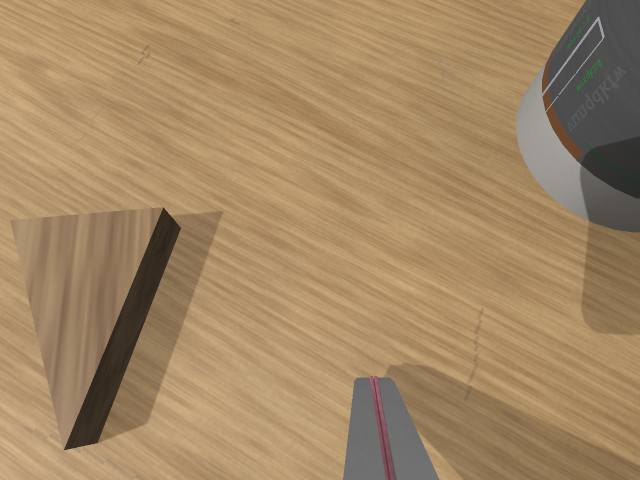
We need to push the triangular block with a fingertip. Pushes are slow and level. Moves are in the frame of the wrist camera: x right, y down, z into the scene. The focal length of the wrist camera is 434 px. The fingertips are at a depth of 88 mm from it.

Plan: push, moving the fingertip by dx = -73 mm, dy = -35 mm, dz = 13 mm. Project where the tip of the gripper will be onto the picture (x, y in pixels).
(52, 218)

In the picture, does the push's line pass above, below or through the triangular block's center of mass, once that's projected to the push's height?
Above it

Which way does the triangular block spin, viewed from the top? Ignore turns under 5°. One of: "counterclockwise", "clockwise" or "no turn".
counterclockwise

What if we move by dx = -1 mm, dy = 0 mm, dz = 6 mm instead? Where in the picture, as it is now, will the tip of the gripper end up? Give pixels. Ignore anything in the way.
(365, 375)

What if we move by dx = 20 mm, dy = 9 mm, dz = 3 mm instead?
(465, 425)
